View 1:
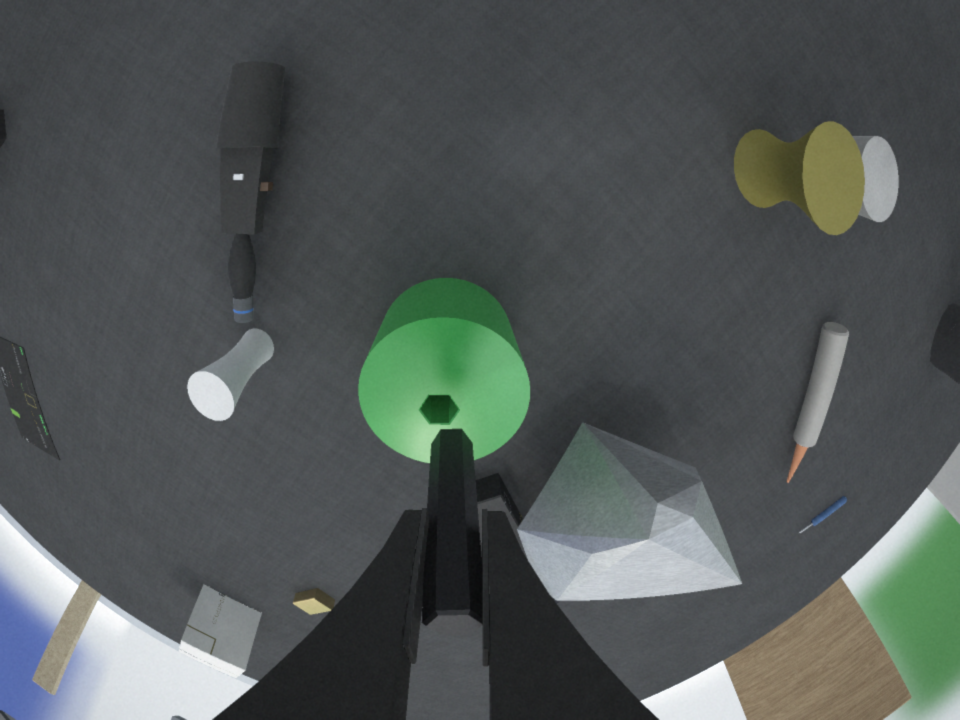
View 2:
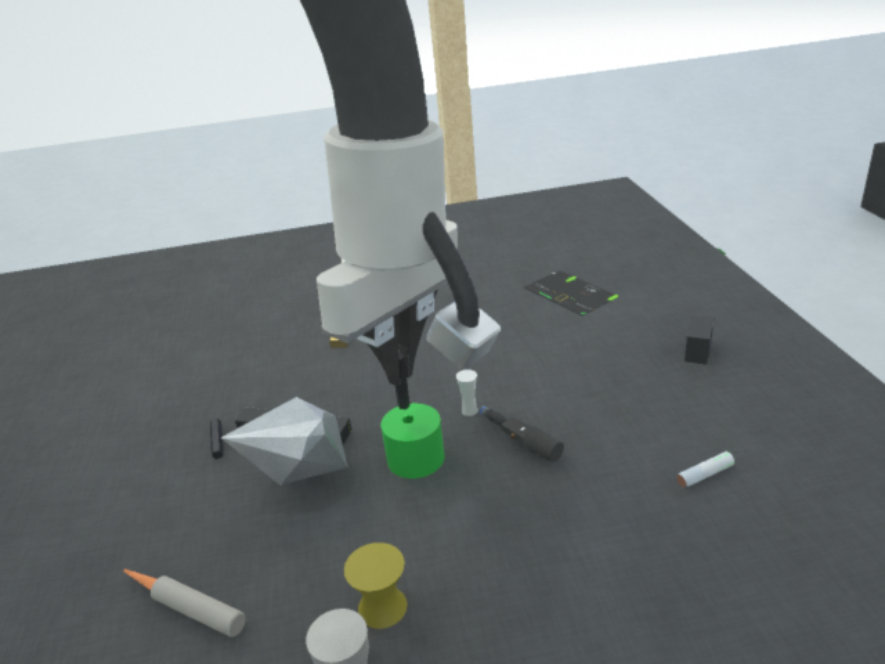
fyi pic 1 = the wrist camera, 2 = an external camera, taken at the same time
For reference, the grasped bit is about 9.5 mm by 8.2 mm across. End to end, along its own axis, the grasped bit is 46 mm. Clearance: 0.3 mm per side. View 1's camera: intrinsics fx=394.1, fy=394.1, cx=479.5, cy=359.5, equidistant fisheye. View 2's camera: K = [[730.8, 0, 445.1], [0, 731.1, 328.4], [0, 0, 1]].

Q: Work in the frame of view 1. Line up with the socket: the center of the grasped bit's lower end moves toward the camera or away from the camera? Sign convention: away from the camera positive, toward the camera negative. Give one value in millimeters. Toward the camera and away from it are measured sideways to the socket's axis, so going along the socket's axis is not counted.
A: 1
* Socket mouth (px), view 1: (439, 409)
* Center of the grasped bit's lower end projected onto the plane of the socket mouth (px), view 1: (451, 408)

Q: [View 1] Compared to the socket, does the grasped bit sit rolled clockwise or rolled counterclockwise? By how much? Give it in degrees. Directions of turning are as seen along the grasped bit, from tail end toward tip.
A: Counterclockwise, 2°

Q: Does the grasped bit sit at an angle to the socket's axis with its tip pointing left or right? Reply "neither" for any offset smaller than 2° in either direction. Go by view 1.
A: neither

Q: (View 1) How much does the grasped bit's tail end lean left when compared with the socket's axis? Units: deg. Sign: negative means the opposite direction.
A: 0
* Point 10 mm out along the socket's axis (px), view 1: (438, 433)
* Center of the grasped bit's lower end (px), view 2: (404, 406)
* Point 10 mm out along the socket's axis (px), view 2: (406, 408)
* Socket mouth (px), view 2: (408, 419)
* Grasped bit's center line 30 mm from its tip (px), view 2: (399, 373)

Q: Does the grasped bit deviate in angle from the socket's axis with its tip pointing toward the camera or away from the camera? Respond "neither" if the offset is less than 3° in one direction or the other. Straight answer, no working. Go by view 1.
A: neither
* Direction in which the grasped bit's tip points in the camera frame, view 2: [0.07, 0.85, 0.53]
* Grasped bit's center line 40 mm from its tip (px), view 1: (453, 594)
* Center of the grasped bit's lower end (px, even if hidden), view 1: (451, 441)
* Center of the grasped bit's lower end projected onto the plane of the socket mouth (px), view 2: (406, 421)
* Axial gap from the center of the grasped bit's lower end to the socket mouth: 14 mm

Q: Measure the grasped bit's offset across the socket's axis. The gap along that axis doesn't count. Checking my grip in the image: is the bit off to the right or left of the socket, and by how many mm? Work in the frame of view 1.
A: Right, 3 mm

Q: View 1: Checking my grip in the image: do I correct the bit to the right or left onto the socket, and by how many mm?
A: Left, 3 mm

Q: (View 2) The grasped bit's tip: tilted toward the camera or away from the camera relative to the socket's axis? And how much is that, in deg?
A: Away, 1°
